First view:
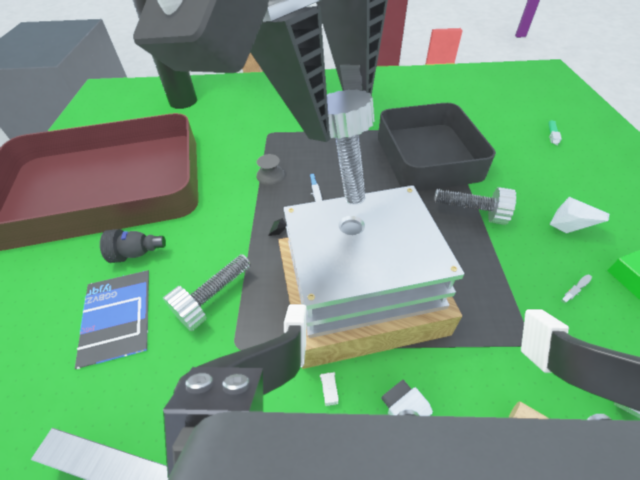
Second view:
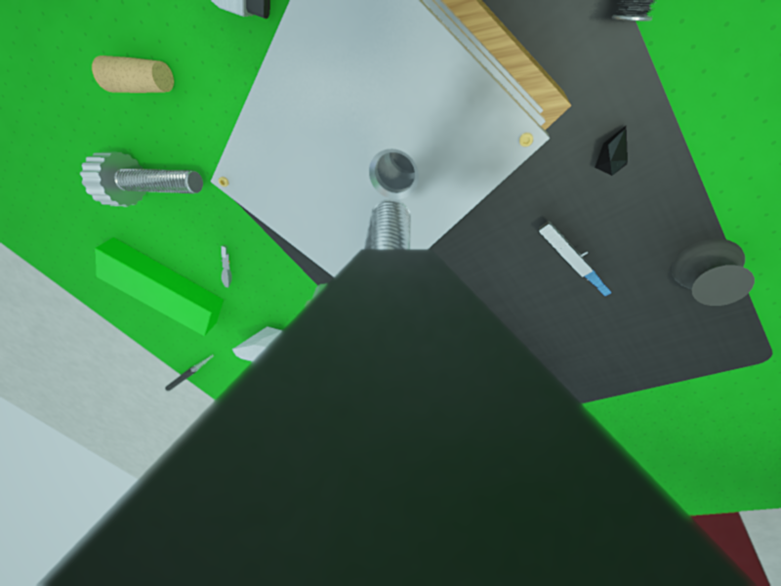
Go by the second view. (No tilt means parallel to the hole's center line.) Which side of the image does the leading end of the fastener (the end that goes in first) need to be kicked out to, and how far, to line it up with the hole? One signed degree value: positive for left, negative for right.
-12°

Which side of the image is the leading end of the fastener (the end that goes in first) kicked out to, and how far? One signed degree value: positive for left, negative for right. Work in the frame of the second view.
12°

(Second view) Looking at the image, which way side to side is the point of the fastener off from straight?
Left

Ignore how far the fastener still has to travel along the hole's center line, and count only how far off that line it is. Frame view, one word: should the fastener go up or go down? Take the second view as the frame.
up

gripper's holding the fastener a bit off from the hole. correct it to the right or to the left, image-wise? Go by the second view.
to the left

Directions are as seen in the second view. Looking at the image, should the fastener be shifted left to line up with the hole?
Yes

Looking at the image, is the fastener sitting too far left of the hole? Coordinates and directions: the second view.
No
